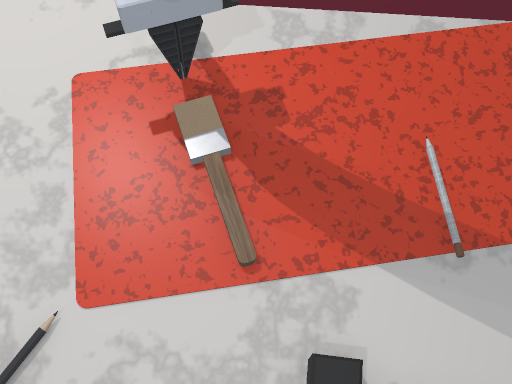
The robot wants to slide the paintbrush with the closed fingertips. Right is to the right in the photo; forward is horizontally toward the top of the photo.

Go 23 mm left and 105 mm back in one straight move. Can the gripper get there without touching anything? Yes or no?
No
